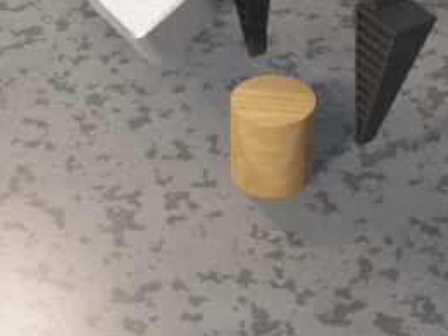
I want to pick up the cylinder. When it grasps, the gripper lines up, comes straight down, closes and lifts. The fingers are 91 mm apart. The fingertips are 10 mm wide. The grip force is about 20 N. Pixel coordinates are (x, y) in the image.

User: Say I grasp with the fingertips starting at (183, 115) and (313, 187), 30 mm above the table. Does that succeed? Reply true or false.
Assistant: false
